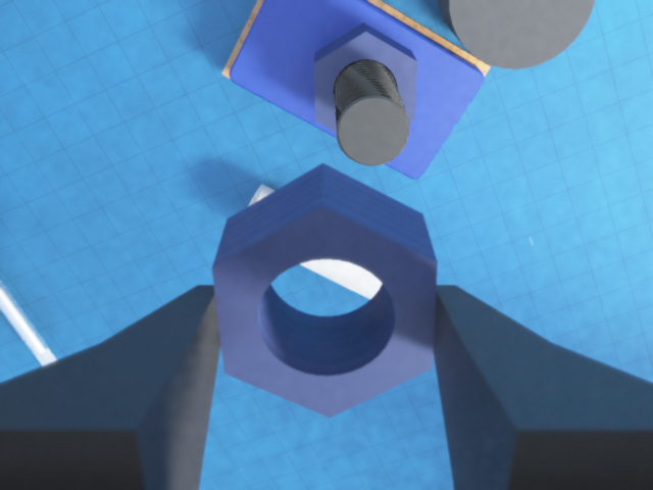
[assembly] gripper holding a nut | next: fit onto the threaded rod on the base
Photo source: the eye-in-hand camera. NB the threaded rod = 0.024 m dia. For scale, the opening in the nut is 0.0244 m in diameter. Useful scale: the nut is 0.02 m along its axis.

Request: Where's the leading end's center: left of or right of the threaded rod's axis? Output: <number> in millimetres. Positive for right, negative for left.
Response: -14.7

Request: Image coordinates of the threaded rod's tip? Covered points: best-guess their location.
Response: [373, 132]

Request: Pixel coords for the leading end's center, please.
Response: [326, 265]

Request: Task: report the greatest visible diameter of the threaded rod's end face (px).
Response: 69

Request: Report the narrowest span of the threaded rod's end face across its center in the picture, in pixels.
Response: 65

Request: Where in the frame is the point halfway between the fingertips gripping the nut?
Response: [326, 305]

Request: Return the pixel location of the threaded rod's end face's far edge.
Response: [375, 164]

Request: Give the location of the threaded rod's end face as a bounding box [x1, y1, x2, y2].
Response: [339, 98, 407, 164]

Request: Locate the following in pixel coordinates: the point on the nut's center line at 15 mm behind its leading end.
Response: [326, 304]

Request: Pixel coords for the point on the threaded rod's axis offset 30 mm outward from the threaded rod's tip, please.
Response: [379, 165]

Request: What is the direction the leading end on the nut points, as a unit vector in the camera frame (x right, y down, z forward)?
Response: [0.00, -0.45, 0.89]

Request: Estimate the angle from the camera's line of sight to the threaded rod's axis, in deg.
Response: 18

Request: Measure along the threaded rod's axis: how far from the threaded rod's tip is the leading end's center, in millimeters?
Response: 87.8 mm

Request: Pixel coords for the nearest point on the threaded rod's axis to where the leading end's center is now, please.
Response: [399, 265]

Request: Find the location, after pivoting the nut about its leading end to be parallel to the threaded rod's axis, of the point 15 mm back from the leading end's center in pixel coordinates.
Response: [326, 304]

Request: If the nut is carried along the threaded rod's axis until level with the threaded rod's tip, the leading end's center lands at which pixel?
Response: [326, 132]
